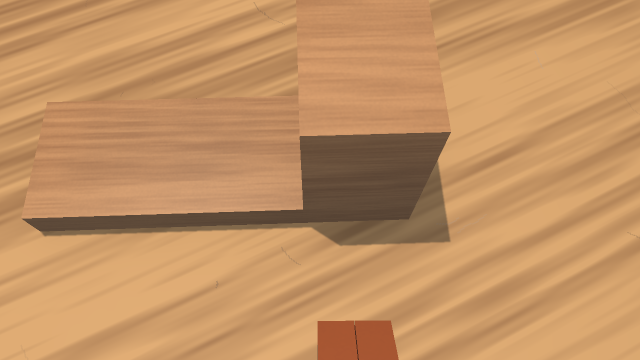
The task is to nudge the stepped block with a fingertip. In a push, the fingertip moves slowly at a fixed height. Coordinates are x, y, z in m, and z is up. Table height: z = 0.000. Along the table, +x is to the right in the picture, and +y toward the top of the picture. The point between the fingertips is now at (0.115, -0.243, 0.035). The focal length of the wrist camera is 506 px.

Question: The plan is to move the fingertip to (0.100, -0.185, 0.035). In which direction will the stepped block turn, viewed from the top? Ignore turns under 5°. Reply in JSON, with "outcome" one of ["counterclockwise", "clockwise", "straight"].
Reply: {"outcome": "straight"}
